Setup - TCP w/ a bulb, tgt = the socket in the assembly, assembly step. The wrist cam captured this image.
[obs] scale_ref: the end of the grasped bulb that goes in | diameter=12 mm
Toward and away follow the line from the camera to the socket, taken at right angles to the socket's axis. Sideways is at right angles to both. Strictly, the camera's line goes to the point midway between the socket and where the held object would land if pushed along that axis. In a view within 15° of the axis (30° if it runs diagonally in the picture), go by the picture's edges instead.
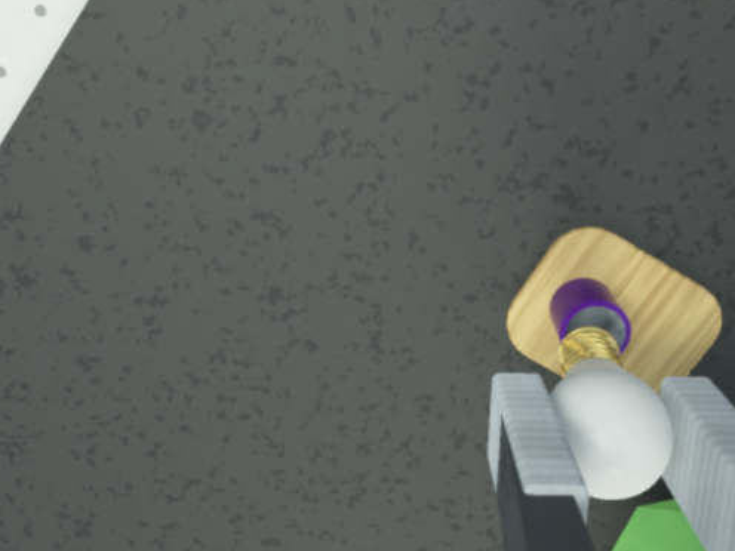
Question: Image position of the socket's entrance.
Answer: (595, 333)

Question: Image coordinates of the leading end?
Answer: (588, 350)

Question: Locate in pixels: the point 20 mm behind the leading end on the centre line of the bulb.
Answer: (601, 411)

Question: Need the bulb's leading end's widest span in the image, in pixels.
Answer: 58 px

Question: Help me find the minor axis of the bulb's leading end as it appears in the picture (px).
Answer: 48 px

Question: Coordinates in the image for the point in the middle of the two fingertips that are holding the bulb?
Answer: (597, 418)

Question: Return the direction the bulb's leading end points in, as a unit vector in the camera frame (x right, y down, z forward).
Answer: [0.14, -0.35, 0.93]

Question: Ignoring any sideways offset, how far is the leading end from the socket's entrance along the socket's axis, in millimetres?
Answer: 7 mm

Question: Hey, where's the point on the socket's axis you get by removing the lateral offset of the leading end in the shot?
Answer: (603, 349)

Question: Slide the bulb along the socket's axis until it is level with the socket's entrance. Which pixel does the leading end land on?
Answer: (581, 334)

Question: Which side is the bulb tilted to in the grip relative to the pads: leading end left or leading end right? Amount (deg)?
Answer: Right, 8 degrees

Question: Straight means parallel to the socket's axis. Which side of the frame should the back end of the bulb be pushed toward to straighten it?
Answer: Right

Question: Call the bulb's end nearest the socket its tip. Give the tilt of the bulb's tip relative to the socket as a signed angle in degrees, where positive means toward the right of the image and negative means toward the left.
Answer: +8°

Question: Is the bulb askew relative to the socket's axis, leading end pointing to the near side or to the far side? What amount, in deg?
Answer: Near side, 2 degrees

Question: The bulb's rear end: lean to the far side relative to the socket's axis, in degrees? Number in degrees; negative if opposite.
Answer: +2

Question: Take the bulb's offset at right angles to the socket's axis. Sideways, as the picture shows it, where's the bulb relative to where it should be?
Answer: Too far left
